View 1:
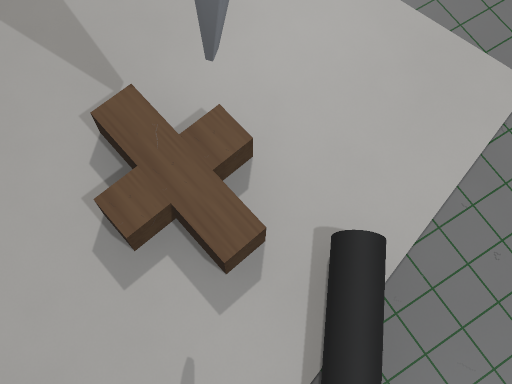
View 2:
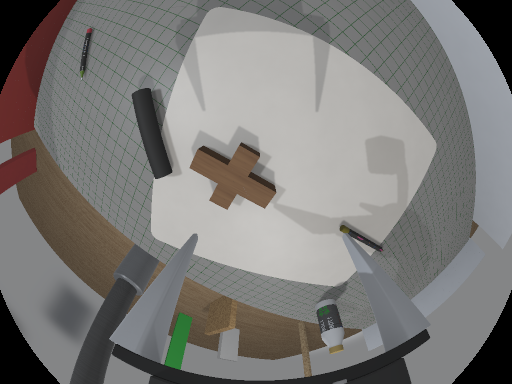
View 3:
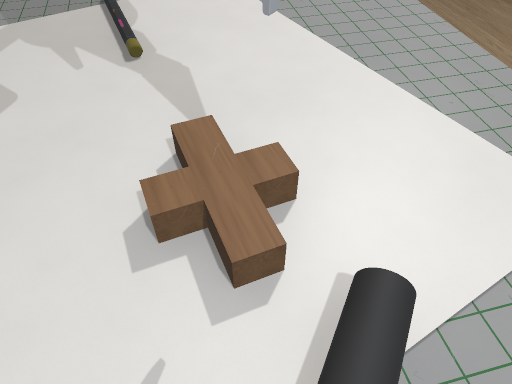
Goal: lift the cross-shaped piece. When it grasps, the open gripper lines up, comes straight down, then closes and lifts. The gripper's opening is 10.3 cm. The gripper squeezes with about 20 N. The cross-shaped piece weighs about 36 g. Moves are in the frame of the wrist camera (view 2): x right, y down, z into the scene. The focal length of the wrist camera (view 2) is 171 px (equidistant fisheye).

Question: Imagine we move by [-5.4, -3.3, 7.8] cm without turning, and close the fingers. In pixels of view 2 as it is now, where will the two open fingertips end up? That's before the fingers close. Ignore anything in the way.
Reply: [177, 189] and [264, 190]

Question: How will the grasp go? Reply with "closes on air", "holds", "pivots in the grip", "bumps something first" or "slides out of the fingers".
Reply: bumps something first
